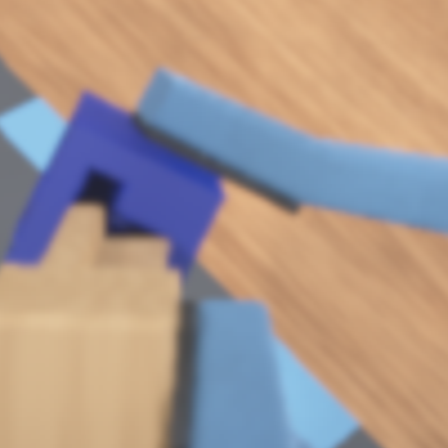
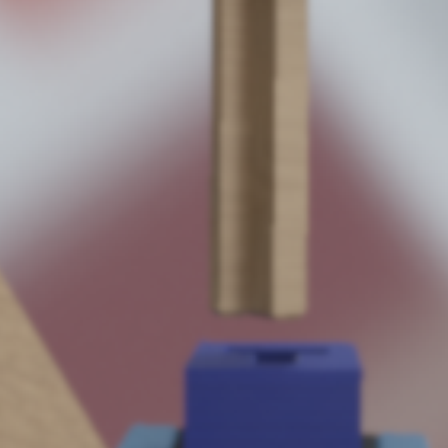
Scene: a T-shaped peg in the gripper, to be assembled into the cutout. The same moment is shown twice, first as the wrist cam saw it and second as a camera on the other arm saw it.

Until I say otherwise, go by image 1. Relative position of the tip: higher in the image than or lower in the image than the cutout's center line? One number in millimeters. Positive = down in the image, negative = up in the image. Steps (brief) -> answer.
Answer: Tip at (118, 254), cutout at (113, 235)
Gap along the axis ≈ 5.4 mm
Pushed straight in, it lands at (119, 245)
Its miss has a component of 9.8 px down in the image
Scale that way ≈ 7.23 px/mm
Offset = 9.8 / 7.23 = 1.4 mm
Answer: 1.4
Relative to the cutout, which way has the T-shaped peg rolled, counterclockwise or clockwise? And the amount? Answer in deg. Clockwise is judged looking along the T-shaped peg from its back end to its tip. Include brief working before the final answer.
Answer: Across its tip, its midline runs from (76, 252) to (161, 255)
Matched to the cutout, that would run from (80, 235) to (156, 272)
So it's rolled about 25° counterclockwise
Answer: 25 degrees counterclockwise
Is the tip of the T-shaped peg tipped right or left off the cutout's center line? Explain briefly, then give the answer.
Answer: Tip at (118, 254)
50 mm back along its center line: (87, 357)
If it were straight, that would be at (113, 368)
The difference has a component of 25.9 px left
At about 10.0 px/mm, that's 25.9 / 10.0 = 2.6 mm
Its back end leans asin(2.6 / 50) = 3° that way, so its tip points right
Answer: right
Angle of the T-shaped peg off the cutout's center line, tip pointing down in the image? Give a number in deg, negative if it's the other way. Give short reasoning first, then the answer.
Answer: Tip at (118, 254)
50 mm back along its center line: (87, 357)
If it were straight, that would be at (113, 368)
The difference has a component of 11.3 px up in the image
At about 9.6 px/mm, that's 11.3 / 9.6 = 1.2 mm
Its back end leans asin(1.2 / 50) = 1° that way, so its tip points down in the image
Answer: 1
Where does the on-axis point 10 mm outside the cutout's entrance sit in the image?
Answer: (112, 252)
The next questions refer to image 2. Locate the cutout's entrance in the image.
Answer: (276, 354)
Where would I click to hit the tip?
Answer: (269, 317)
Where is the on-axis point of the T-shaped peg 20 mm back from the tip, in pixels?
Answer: (271, 169)
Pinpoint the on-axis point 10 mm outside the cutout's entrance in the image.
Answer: (276, 282)
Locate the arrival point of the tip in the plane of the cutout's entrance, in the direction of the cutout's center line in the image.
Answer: (269, 355)
